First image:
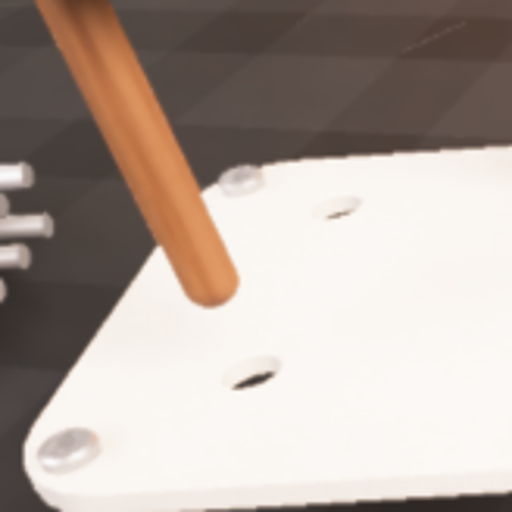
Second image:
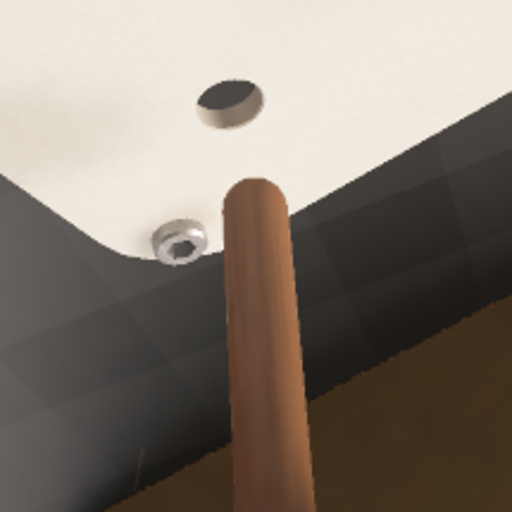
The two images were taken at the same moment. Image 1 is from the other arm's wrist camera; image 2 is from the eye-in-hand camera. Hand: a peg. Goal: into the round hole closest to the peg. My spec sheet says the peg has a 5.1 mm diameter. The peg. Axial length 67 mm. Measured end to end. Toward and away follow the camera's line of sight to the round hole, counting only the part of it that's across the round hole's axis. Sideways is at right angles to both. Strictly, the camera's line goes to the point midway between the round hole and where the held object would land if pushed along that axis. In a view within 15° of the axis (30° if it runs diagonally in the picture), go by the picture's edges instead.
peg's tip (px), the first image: (221, 304)
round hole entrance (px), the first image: (251, 370)
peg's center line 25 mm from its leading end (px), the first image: (99, 55)
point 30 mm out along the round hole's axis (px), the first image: (154, 88)
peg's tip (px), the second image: (253, 184)
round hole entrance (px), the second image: (229, 105)
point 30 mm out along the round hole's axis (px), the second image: (330, 425)
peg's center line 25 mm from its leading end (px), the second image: (273, 485)
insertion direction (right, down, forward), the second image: [-0.27, -0.74, 0.62]
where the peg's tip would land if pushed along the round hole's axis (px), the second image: (230, 111)
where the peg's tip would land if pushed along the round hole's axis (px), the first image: (246, 374)

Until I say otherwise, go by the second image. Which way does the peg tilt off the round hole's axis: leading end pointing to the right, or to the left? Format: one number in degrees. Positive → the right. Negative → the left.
11

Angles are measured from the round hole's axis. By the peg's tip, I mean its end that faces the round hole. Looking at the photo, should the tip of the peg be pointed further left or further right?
It should be pointed further left.

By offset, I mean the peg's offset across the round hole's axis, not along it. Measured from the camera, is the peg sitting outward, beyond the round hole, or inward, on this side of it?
Outward

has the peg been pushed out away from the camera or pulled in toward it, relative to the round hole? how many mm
pushed out away from the camera, 0.7 mm

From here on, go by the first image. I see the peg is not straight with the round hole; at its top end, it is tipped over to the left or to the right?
It is tipped to the left.

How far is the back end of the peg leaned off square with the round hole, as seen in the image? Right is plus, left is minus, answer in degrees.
-6°
